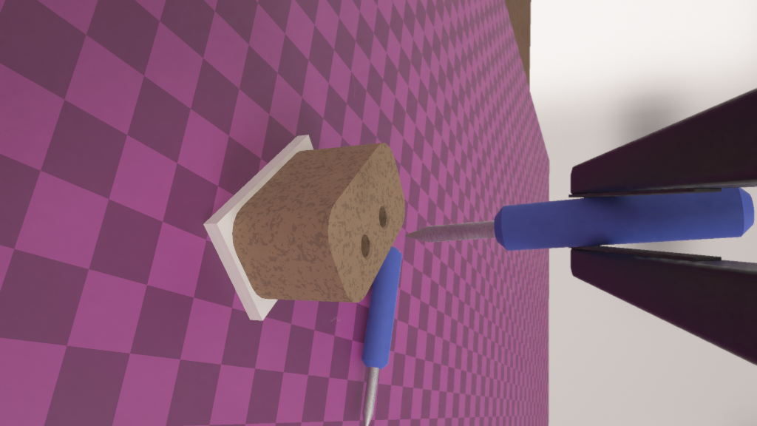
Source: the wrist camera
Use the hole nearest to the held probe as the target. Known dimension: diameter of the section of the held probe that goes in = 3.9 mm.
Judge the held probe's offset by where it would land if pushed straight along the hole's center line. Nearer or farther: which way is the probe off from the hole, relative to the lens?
Nearer
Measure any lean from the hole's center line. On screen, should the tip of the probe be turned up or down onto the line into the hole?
up
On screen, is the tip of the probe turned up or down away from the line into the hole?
down
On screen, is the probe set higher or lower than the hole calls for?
higher
